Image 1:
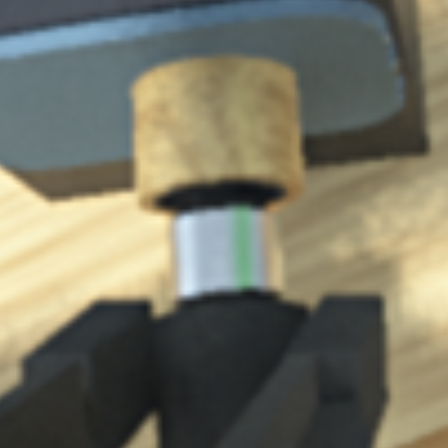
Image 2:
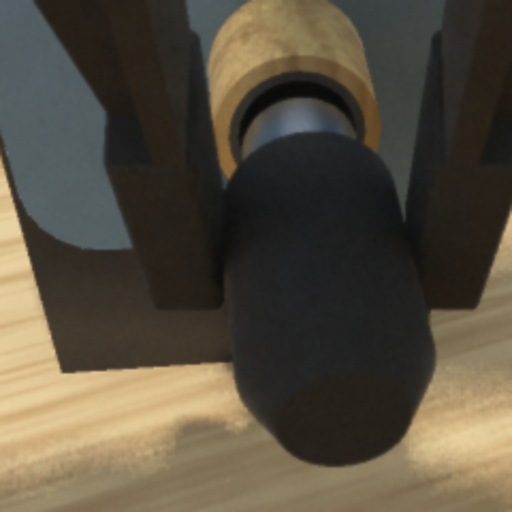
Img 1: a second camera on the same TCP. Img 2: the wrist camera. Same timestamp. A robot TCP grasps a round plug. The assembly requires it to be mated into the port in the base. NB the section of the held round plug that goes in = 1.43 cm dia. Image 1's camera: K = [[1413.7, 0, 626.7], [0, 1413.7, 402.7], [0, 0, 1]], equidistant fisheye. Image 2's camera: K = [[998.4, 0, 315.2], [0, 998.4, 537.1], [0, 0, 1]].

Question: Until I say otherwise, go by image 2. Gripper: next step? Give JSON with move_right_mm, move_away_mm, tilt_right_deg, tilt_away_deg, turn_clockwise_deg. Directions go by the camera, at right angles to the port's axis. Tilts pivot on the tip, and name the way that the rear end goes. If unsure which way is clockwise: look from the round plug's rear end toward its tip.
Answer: {"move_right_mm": 0.0, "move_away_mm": 0.0, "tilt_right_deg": 0, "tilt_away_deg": 0, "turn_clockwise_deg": 0}
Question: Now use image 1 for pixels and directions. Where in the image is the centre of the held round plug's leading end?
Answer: (221,206)
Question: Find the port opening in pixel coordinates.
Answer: (220,197)
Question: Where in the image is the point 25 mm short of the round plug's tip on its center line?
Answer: (237,404)
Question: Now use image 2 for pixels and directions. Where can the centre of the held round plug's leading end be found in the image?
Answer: (298,141)
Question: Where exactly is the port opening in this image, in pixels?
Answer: (297,136)
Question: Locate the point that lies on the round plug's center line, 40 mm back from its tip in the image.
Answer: (335,369)
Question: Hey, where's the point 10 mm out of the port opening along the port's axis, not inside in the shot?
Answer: (305,184)
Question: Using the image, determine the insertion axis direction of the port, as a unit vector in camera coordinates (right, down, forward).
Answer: [-0.10, -0.81, 0.57]
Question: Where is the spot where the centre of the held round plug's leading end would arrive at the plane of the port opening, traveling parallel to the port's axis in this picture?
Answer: (297,136)
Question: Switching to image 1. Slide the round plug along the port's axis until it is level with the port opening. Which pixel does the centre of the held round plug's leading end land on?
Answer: (220,197)
